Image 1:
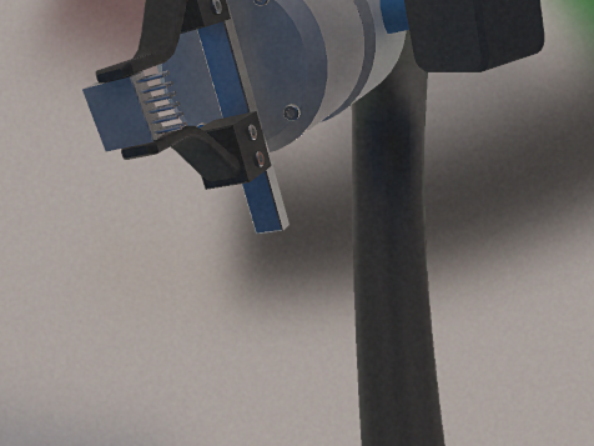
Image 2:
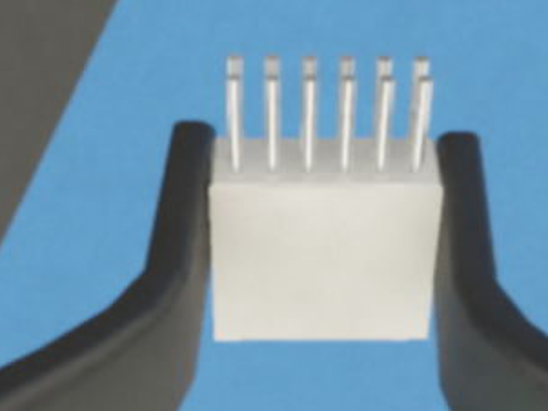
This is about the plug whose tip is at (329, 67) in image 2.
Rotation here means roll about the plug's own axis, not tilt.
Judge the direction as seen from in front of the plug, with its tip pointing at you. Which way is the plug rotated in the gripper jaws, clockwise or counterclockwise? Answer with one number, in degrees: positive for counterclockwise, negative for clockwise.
+3

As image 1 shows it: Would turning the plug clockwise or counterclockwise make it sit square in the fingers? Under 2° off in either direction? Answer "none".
clockwise

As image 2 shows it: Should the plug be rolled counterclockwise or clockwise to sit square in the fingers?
clockwise

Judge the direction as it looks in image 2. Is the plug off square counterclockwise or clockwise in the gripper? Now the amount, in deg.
counterclockwise, 3°

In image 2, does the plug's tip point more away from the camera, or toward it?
toward
